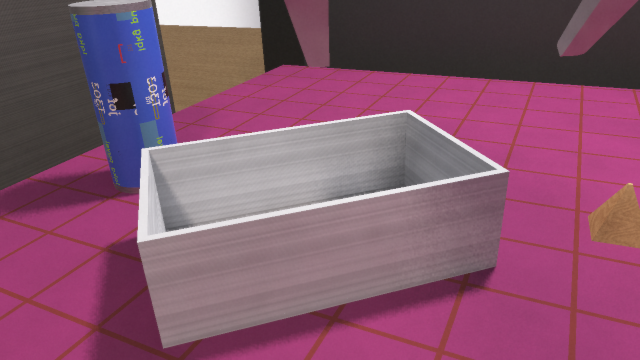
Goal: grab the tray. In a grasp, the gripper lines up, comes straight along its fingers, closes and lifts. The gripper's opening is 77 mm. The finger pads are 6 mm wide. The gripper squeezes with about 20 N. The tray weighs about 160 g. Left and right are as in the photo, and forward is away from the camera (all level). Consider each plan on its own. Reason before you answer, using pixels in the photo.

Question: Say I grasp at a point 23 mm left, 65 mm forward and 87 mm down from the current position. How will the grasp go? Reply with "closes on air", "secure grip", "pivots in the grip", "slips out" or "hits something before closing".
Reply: Open fingertips: (290, 199) and (434, 193)
Their height above the table: 41 mm
Way in: a finger hits the tray at (451, 179).
Answer: hits something before closing

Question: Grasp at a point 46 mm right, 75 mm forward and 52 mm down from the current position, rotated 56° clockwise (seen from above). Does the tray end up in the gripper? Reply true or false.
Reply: Open fingertips: (438, 106) and (562, 144)
Their height above the table: 76 mm
Way in: clear.
Between the pads: nothing. They close 27 mm to the side of it.
Answer: false
